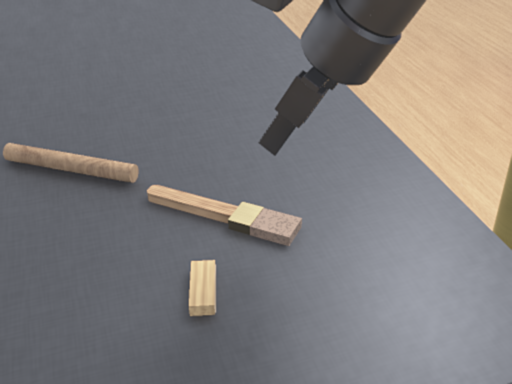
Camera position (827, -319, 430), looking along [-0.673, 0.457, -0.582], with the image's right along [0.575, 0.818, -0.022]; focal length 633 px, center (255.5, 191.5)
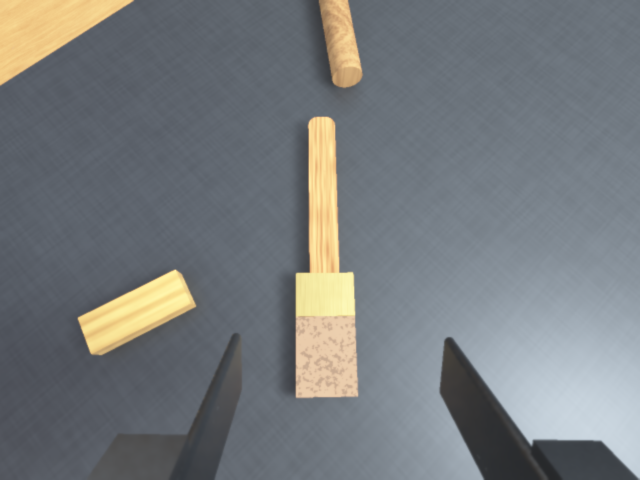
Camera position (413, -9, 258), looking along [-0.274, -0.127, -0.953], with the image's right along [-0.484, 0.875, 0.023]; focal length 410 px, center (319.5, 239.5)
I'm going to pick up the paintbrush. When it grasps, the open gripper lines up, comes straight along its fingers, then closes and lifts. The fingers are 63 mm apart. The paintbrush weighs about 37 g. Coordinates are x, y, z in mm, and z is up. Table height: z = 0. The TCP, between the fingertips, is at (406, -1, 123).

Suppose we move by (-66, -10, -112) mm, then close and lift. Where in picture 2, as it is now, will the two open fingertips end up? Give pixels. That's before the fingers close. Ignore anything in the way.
(313, 260) and (413, 262)

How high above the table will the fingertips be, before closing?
10 mm

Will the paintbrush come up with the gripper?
No

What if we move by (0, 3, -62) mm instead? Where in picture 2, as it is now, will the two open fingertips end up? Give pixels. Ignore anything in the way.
(269, 368) and (406, 370)
